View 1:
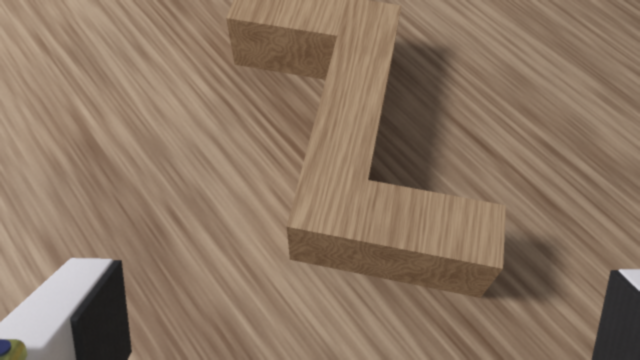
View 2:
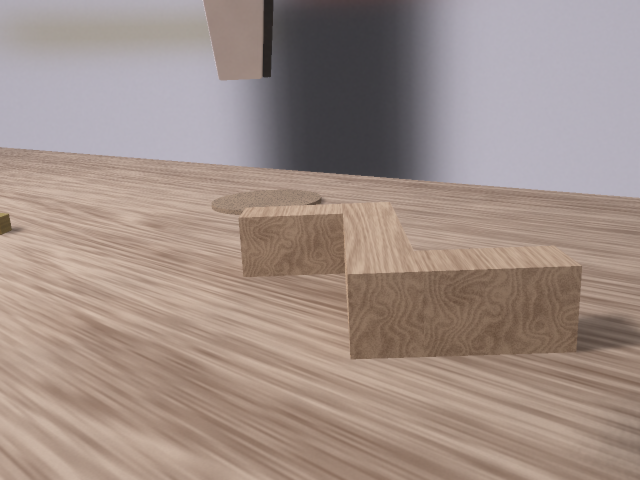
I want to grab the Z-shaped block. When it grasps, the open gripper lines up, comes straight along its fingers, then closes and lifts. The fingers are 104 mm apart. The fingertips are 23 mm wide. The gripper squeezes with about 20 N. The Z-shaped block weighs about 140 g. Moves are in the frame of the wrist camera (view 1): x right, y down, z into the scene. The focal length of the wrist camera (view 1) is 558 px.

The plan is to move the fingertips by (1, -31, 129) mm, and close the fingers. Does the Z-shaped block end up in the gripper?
No

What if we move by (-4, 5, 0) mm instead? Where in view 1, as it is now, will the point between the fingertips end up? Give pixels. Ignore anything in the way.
(344, 336)

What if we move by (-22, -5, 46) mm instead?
(280, 260)
